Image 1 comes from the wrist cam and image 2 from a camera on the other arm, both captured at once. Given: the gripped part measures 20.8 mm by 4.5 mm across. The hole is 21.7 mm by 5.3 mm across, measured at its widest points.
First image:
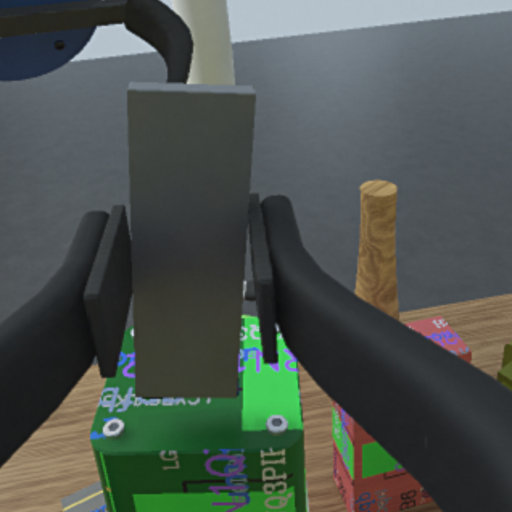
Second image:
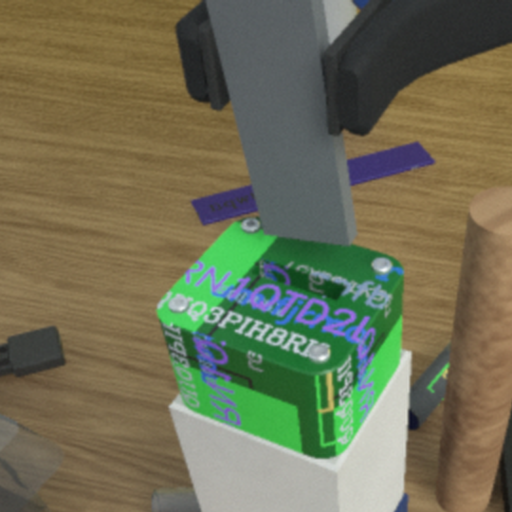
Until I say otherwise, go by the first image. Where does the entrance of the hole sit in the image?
[191, 388]
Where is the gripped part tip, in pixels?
[186, 390]
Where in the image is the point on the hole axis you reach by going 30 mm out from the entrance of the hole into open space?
[175, 276]
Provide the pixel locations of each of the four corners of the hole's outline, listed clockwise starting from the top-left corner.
[145, 381], [239, 378], [238, 396], [141, 399]
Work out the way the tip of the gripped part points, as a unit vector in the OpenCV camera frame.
[-0.04, 0.92, 0.40]
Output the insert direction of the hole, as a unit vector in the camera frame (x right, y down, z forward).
[0.08, 0.91, 0.40]
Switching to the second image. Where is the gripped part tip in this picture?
[310, 235]
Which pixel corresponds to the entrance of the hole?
[298, 279]
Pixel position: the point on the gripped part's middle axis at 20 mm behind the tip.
[293, 150]
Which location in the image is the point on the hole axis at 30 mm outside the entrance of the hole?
[287, 156]
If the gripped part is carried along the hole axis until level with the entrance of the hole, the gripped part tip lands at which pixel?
[312, 259]
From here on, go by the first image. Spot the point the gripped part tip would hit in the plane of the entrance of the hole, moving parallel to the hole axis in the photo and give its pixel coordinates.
[190, 414]
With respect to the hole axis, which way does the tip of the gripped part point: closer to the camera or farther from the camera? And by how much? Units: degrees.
1° farther
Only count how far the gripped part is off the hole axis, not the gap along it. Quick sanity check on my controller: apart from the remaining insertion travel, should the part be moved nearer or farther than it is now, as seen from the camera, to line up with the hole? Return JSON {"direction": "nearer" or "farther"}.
{"direction": "farther"}
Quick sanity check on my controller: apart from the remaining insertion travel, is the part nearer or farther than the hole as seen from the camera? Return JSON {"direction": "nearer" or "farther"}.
{"direction": "nearer"}
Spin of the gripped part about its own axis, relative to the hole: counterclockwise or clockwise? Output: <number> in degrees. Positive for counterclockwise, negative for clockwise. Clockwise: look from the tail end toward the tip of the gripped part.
+4
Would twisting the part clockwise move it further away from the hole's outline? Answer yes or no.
No
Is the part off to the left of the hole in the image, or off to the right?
It's off to the left.
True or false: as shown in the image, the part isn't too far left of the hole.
False
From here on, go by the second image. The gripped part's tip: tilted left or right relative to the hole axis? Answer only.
right
